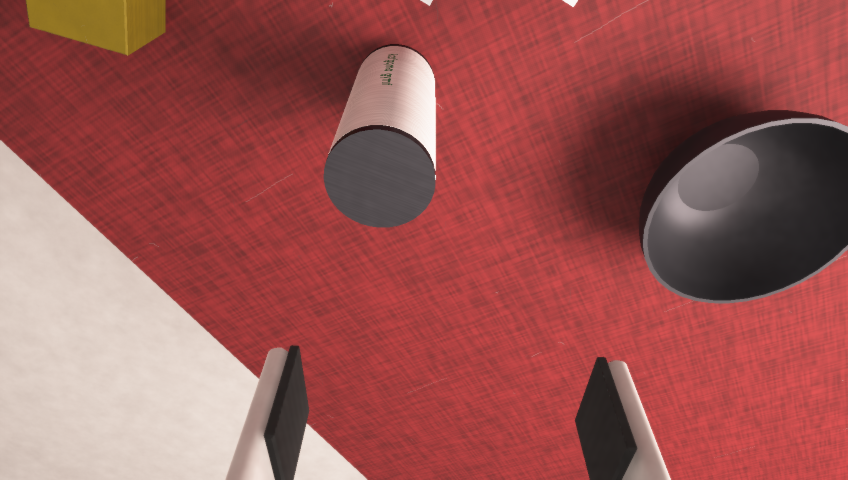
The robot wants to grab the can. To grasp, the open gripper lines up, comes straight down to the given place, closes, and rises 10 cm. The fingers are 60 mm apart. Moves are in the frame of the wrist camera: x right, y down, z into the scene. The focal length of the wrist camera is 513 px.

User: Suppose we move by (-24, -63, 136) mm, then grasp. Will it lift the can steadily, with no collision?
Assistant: Yes
